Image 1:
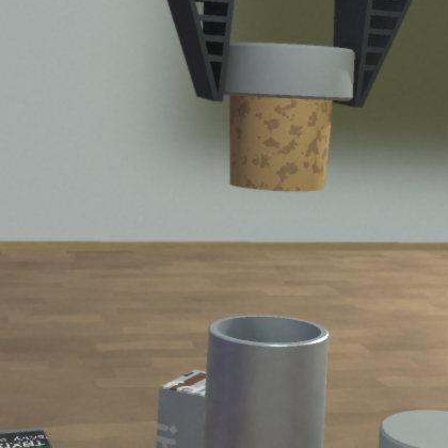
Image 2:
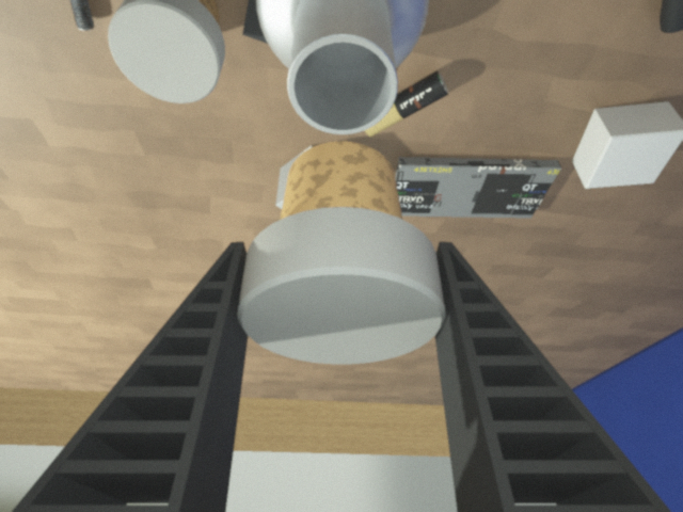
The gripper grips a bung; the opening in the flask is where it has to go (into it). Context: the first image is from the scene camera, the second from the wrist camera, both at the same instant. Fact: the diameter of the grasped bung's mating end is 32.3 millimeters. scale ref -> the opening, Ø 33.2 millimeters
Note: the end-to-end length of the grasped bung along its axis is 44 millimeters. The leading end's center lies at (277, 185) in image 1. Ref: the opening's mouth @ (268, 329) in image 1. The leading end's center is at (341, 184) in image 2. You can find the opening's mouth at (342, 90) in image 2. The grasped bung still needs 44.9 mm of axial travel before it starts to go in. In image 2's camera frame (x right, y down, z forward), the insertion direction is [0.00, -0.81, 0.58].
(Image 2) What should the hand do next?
It's lined up and straight, so slide it straight in.
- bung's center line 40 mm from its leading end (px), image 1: (283, 60)
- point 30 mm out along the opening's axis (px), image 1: (273, 233)
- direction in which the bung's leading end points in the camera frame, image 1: [-0.05, 1.00, -0.05]
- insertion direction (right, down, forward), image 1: [-0.05, 1.00, -0.05]
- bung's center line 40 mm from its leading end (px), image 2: (341, 310)
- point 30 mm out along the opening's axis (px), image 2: (342, 148)
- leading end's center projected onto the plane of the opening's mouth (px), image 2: (341, 90)
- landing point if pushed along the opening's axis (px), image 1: (269, 328)
